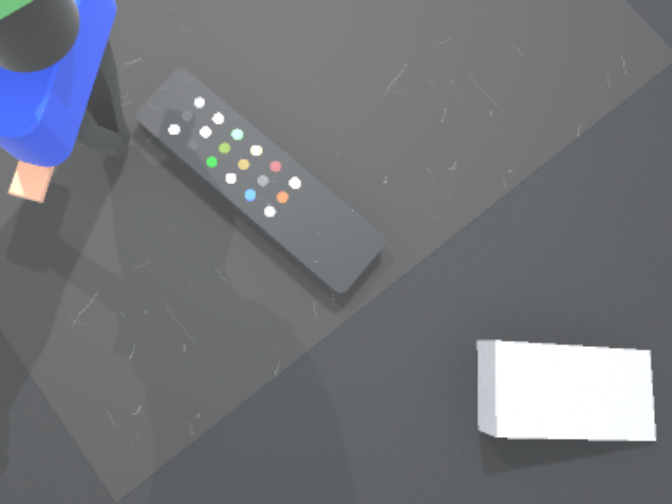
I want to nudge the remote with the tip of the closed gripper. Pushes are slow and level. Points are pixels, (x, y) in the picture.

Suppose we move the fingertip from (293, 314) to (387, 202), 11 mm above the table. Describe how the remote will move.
It slides, and turns counterclockwise by about 35° (seen from above).
